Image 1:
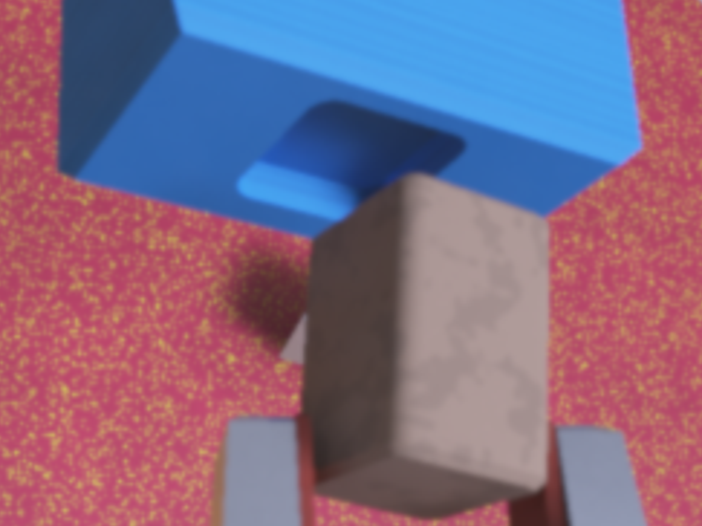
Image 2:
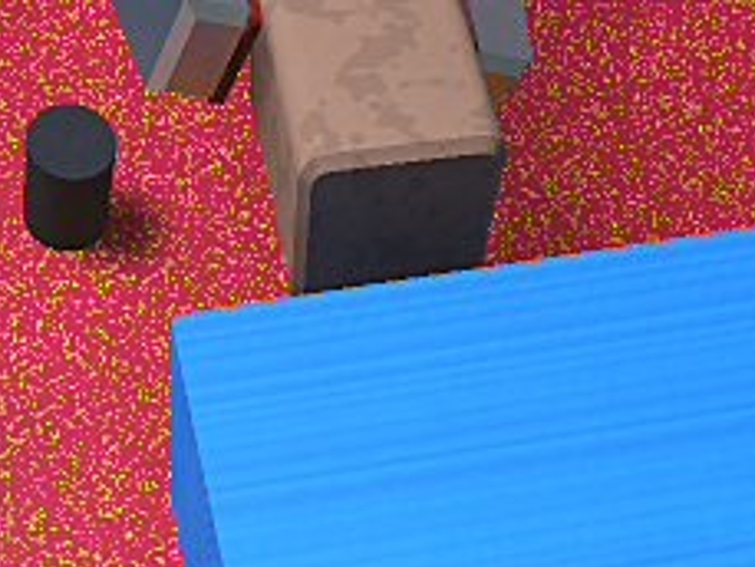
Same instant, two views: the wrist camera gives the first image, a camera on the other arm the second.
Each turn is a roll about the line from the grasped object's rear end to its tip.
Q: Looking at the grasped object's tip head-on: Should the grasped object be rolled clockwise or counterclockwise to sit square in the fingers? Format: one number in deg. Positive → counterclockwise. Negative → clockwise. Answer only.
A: -21.8
